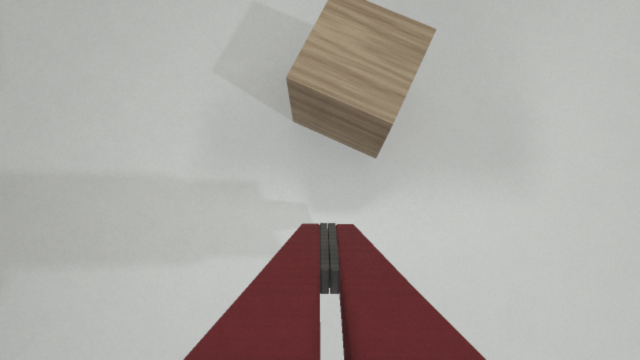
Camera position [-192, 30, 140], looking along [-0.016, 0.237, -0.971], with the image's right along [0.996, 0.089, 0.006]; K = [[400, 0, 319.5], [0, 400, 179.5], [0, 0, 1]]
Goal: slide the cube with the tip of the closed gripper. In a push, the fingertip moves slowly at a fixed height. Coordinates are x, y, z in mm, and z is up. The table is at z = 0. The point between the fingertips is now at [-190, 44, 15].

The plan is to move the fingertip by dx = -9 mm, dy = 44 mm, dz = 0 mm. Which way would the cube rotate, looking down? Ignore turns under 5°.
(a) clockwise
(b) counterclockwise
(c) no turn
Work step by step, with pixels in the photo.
The push goes from [327, 232] to [312, 101].
In the photo, it goes mostly up.
The center of mass is at [357, 80].
The push's line passes left of the center of mass.
Pushing up, left of the center of mass, turns it clockwise.
Answer: a
